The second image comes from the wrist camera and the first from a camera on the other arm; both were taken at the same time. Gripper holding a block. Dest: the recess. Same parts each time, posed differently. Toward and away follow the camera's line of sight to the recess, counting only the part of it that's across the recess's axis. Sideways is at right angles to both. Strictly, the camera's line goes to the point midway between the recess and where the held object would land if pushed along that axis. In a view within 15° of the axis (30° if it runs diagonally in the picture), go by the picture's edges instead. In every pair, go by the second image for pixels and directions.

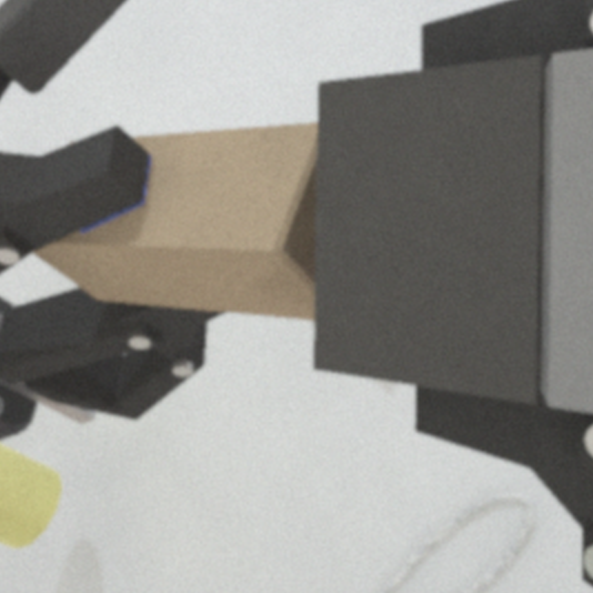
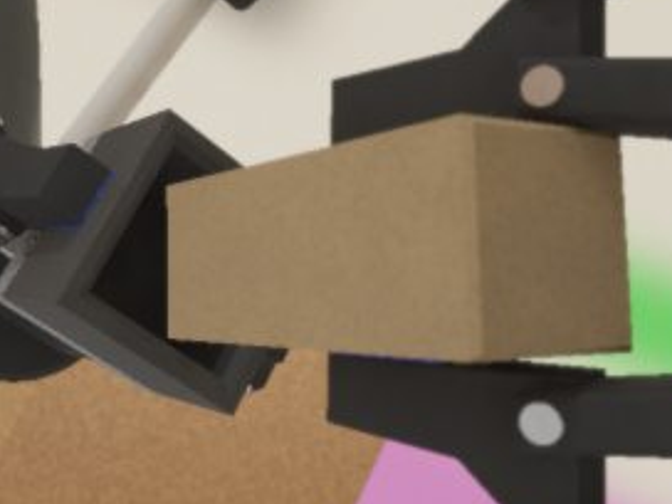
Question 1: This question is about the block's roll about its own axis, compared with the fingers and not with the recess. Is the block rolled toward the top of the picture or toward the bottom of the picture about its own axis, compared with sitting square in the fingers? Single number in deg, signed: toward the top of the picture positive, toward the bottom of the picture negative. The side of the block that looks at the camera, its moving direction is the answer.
0

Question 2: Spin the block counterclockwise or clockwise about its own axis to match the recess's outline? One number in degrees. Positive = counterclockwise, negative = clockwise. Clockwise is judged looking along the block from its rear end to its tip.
-31

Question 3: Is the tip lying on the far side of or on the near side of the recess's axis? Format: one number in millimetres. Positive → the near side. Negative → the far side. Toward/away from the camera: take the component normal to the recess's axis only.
+0.1

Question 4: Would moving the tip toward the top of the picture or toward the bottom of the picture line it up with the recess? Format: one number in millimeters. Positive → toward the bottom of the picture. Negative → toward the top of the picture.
+0.1
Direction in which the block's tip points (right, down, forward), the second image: [-0.47, 0.09, 0.88]

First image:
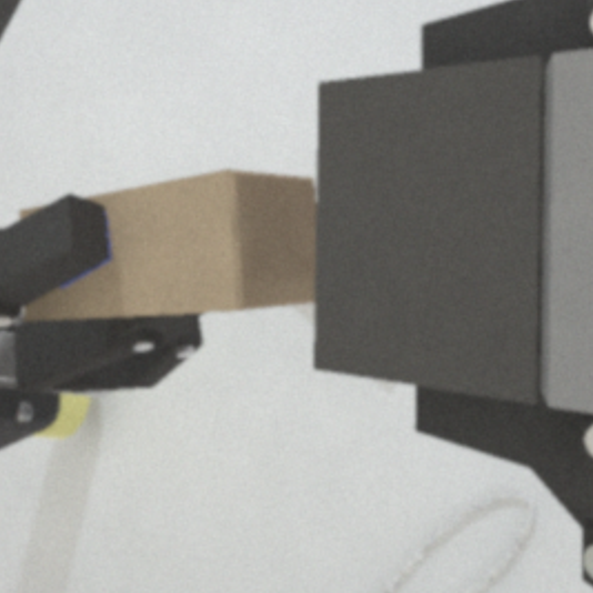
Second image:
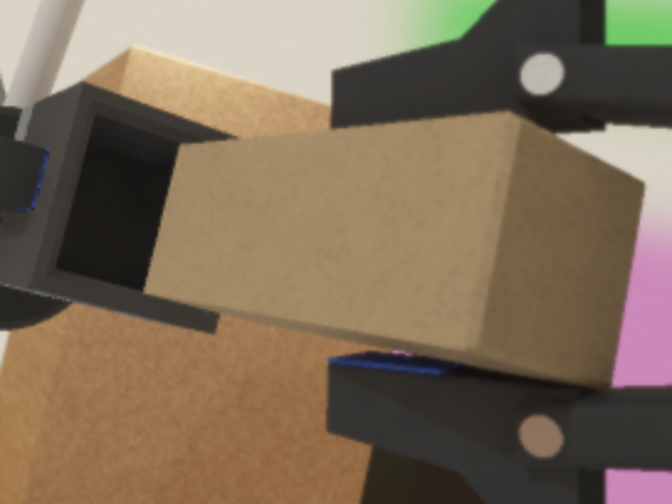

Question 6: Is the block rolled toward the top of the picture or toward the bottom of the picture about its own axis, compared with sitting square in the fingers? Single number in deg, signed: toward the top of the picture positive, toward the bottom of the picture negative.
+13

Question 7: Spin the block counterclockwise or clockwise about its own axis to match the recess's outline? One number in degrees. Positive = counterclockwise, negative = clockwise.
0

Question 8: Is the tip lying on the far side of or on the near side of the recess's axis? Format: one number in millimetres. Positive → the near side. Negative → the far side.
-1.2

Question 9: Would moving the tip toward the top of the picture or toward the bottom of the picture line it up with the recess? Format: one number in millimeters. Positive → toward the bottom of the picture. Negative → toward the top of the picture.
-5.2
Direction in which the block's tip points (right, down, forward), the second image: [-0.53, -0.01, 0.85]

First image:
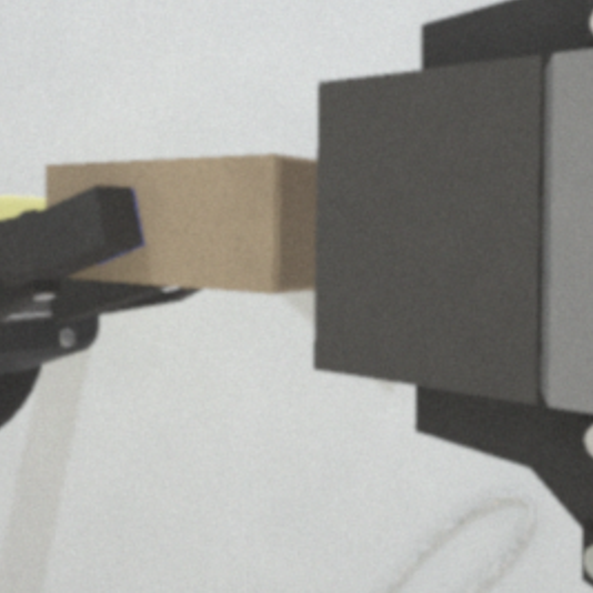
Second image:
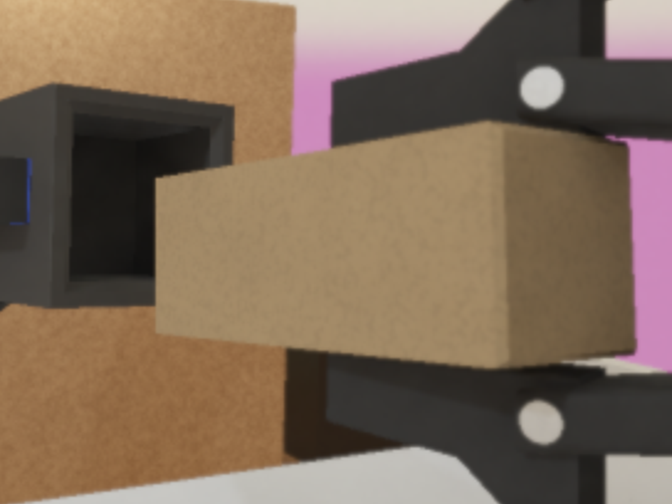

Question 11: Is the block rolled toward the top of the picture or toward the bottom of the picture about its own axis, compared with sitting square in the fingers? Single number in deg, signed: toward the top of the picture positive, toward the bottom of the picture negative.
0

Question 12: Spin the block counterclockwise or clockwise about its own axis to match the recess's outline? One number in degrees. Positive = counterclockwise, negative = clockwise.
0

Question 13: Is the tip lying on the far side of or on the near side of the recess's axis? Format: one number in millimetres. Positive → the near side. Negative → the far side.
+0.6

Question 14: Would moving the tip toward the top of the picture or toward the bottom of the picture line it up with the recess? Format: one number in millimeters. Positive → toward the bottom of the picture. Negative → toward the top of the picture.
-10.5
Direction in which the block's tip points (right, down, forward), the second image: [-0.55, 0.06, 0.83]

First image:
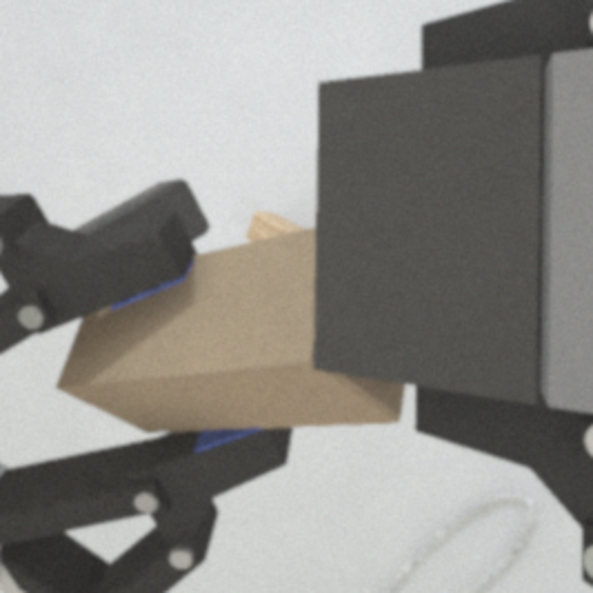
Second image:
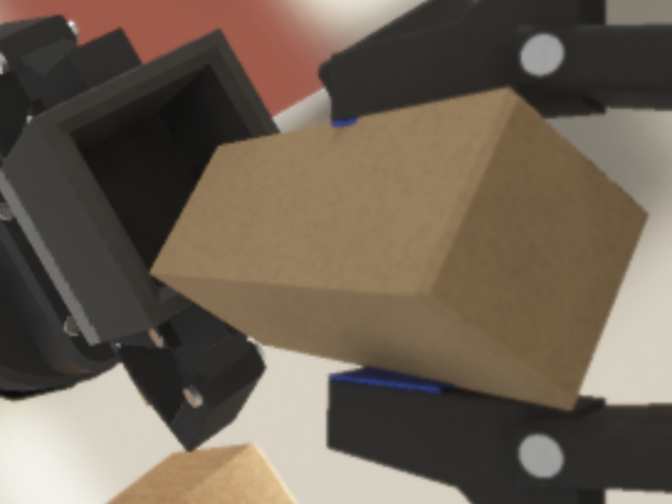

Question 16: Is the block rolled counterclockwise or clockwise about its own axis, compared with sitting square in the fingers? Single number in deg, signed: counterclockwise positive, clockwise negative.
-30

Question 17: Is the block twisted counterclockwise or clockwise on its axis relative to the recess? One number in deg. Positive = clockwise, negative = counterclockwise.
-31

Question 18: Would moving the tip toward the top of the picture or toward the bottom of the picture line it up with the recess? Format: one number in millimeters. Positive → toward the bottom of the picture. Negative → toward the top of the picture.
-16.1
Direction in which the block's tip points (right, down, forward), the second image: [-0.43, 0.03, 0.90]
